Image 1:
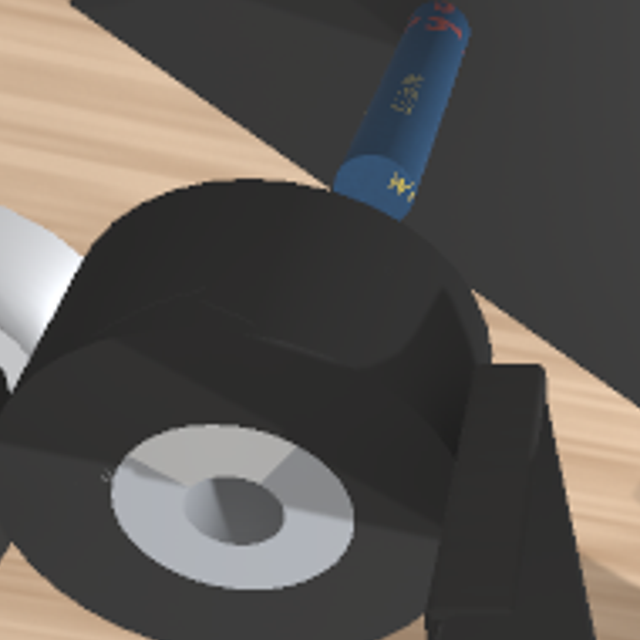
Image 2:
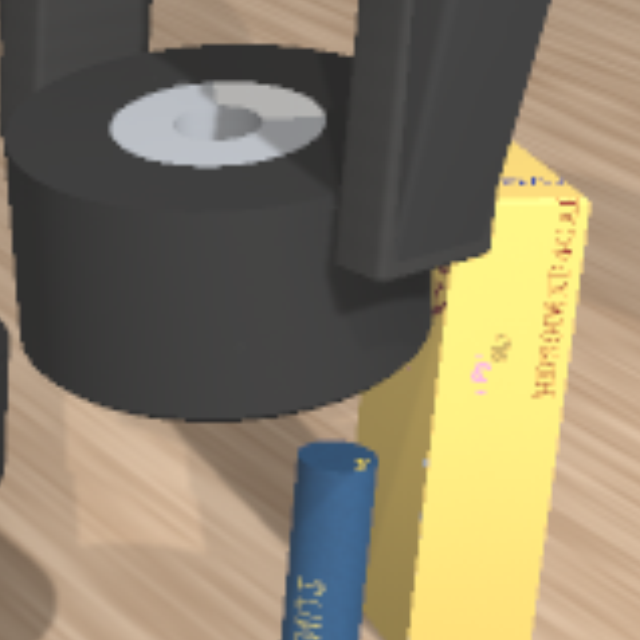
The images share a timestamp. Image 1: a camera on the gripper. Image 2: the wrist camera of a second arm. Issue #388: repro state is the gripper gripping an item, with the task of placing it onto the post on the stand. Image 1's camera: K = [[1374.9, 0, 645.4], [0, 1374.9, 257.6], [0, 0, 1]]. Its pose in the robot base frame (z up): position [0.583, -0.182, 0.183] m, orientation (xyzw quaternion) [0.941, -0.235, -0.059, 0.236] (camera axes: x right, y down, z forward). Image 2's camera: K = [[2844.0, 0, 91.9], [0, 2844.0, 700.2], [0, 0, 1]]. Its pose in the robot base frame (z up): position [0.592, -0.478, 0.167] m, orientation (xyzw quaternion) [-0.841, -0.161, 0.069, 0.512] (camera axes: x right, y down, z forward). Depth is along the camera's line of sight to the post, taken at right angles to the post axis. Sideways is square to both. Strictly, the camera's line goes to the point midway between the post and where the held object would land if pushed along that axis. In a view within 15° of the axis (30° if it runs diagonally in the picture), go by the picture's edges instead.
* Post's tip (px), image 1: [373, 191]
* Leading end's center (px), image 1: [285, 346]
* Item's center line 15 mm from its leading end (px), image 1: [250, 459]
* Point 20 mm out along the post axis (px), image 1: [334, 289]
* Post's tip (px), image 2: [337, 456]
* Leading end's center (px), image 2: [225, 328]
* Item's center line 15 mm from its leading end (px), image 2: [219, 183]
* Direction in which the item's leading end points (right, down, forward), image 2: [0.06, 0.83, 0.56]
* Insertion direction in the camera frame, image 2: [-0.05, 0.88, 0.47]
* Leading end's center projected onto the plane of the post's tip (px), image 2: [215, 456]
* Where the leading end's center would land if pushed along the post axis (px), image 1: [315, 278]

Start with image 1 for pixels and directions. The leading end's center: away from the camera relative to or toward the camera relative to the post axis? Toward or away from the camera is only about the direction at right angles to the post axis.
Away

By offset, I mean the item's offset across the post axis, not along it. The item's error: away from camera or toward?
Away from the camera.

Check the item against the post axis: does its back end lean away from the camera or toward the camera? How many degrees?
8° away

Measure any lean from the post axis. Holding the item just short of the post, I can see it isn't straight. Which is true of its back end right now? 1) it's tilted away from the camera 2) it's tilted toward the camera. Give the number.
1

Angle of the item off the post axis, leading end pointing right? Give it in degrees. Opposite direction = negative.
-4

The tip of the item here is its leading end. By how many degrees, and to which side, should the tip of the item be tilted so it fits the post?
4° to the right

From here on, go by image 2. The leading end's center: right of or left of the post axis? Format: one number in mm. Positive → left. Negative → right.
12.0

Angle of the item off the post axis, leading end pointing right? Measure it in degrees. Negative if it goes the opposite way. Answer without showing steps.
6

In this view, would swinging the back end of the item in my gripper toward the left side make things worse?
Yes
